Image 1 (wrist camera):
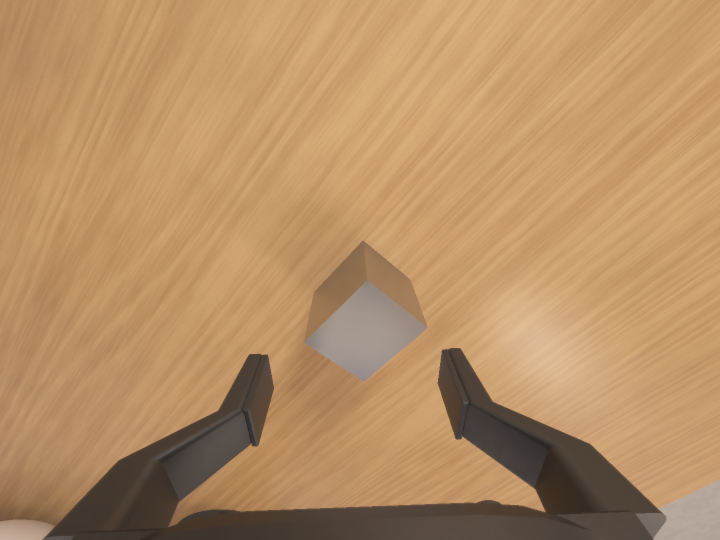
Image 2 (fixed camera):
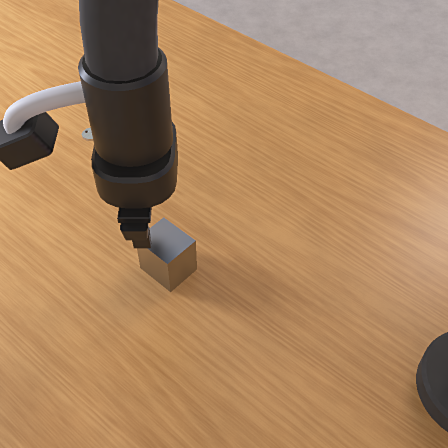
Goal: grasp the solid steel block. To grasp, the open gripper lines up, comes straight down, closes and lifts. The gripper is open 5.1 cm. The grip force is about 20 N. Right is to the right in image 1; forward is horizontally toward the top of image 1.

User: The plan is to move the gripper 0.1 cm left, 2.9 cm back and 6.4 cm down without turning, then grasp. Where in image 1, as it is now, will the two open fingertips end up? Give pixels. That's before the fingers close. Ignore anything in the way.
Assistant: (302, 323) and (400, 320)

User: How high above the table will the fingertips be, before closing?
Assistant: 1.2 cm

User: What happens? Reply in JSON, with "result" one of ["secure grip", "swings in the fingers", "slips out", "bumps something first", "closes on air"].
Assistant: {"result": "slips out"}
